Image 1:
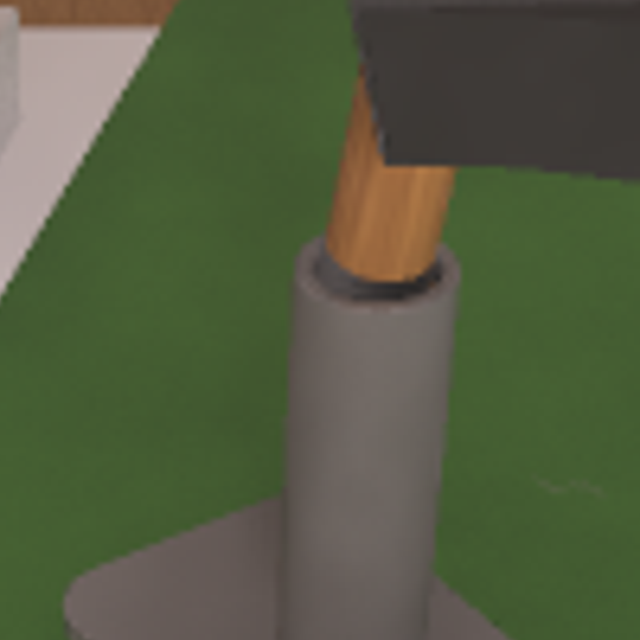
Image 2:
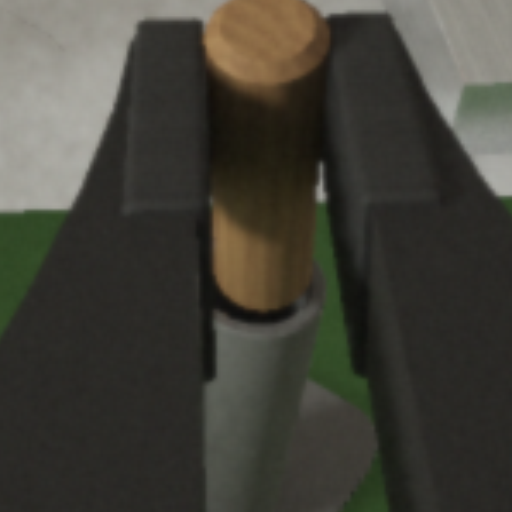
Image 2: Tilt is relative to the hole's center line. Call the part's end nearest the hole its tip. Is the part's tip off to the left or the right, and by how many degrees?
The right, 5°
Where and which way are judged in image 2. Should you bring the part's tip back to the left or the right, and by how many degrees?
The left, 5°
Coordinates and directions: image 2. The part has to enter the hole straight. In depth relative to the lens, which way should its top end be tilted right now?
Away from the lens
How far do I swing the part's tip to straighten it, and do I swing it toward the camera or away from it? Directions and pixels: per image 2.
10°, toward the camera
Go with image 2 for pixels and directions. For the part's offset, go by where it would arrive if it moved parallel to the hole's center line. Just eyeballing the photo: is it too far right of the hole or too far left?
It's too far right.
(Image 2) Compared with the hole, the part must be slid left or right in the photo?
Left
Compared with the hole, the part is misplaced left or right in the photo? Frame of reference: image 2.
Right
